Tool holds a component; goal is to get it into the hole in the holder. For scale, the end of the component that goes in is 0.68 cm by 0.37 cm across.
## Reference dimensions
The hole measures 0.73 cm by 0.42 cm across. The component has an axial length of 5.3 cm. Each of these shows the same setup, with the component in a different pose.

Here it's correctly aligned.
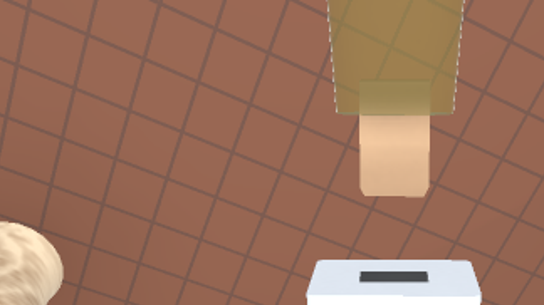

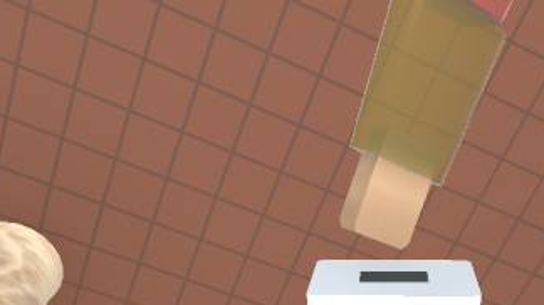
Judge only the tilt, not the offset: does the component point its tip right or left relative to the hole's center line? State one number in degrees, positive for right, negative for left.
-20.2
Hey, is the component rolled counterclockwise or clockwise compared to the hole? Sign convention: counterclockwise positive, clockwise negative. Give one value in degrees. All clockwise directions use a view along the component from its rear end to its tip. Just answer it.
28.4
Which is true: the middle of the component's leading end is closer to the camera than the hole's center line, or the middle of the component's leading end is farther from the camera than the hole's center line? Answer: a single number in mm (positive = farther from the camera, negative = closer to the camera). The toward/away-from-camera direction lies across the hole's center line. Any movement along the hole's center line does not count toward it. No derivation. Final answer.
1
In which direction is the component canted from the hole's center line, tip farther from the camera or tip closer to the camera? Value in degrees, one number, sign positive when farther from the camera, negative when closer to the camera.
-13.8
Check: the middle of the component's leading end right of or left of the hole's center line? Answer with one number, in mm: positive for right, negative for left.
-2
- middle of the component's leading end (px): (371, 238)

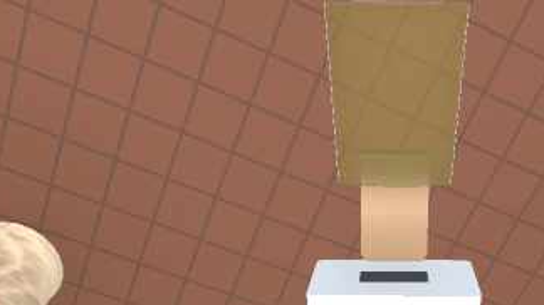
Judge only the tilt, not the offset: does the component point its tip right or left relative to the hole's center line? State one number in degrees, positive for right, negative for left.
-0.3
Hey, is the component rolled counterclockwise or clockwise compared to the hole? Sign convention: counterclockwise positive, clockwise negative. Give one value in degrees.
0.0
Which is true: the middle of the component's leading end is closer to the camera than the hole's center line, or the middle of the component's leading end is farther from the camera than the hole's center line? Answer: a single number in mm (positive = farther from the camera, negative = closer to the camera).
0
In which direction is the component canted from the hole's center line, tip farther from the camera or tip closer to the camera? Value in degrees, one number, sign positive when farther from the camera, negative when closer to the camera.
0.0
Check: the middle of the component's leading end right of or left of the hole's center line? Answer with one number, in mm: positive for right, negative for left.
0
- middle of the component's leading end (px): (393, 257)

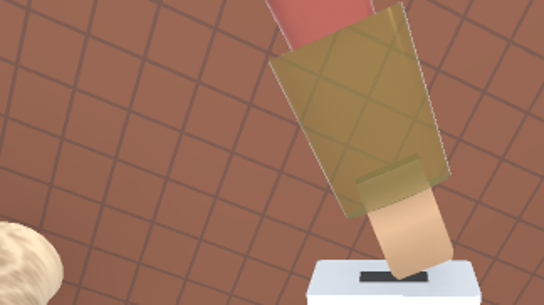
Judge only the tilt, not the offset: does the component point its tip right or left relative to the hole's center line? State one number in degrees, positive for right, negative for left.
21.8
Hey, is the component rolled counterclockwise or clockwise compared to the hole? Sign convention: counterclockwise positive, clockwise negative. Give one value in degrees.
1.2
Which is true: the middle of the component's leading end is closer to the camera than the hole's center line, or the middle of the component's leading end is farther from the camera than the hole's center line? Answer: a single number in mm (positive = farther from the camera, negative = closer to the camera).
0
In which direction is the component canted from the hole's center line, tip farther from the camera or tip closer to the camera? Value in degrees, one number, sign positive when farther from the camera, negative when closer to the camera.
2.2
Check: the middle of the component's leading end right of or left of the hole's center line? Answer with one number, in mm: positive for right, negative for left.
3
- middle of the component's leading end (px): (424, 265)

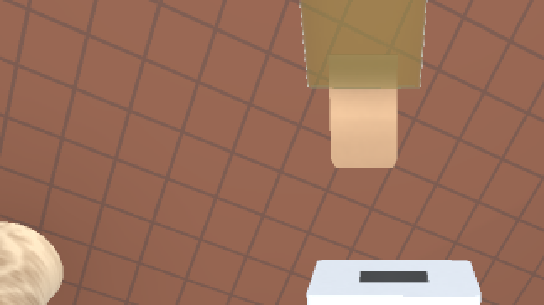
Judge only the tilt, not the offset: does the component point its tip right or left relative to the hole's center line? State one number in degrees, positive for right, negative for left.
0.0
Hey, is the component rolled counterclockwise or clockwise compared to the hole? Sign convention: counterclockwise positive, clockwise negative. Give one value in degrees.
0.0
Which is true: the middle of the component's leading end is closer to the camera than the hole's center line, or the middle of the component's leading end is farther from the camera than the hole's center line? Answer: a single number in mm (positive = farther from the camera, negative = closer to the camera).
5
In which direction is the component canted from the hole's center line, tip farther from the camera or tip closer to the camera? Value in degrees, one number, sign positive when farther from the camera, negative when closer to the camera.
0.0
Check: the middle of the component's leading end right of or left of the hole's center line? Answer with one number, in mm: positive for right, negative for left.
-3
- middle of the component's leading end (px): (364, 165)

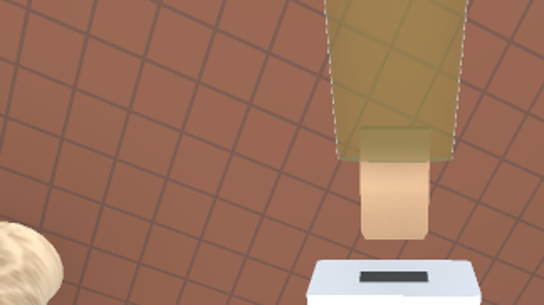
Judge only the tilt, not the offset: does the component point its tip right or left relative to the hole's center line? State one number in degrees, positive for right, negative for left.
0.0
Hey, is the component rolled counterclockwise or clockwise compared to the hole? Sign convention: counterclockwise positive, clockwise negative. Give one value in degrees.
0.0
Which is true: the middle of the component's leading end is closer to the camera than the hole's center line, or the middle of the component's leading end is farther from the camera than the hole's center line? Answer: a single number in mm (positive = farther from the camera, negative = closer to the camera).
0
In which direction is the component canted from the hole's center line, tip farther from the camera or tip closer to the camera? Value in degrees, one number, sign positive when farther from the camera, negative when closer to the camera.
0.0
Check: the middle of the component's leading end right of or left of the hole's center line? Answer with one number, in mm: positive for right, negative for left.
0
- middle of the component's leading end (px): (394, 236)

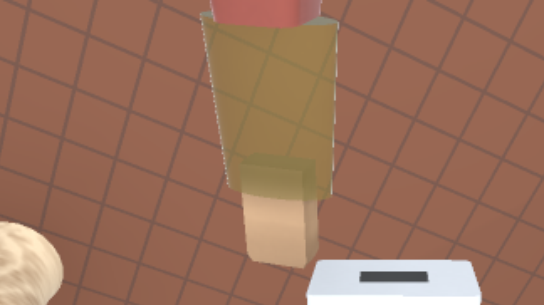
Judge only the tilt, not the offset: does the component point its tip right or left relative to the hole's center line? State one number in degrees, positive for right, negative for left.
0.0
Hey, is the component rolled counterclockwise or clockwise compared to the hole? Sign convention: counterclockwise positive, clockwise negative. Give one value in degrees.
-16.7
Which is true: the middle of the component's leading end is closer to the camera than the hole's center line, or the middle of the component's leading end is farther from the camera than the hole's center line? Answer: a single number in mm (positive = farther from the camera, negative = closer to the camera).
4
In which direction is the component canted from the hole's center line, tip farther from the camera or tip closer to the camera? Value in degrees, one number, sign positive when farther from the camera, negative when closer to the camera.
10.9
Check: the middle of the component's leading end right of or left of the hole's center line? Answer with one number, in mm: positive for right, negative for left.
-12
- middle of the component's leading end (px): (283, 258)

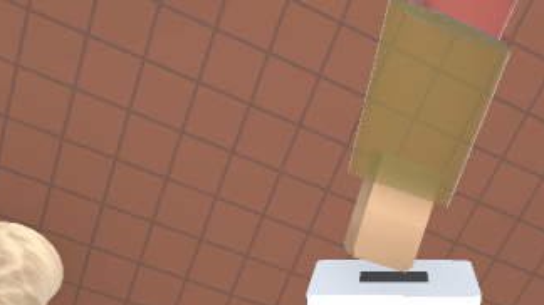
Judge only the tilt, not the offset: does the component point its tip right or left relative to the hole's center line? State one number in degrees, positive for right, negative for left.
-18.2
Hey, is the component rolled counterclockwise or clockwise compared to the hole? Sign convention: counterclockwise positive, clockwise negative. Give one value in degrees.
18.4
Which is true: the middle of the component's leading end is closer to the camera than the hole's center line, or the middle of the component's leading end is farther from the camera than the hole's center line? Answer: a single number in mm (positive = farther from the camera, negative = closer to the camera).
0
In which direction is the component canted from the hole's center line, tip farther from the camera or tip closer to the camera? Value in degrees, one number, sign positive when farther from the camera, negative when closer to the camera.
-9.6
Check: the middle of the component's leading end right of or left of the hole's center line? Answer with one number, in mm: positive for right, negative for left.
-2
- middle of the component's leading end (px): (375, 262)
